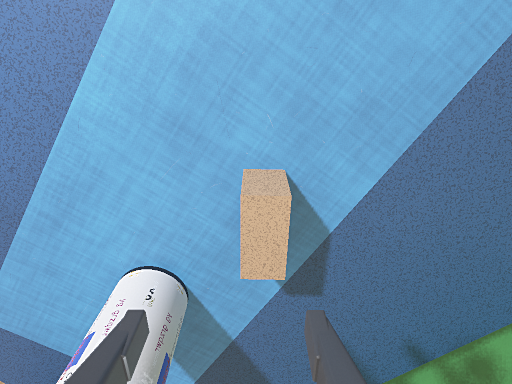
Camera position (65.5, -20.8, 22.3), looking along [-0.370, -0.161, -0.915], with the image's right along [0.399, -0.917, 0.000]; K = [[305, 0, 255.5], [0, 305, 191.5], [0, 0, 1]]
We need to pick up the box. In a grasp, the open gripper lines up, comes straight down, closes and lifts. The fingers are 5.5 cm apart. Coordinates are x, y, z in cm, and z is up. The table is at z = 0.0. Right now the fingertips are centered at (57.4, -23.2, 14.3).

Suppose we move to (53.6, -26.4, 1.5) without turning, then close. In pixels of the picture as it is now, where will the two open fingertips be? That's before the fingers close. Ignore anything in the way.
(225, 237) and (294, 237)

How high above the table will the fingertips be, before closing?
1.5 cm

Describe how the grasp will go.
It's held firmly, and lifts cleanly.

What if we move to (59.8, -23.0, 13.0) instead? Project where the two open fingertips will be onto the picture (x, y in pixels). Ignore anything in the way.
(171, 241) and (324, 242)

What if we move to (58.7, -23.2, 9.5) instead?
(188, 222) and (302, 222)
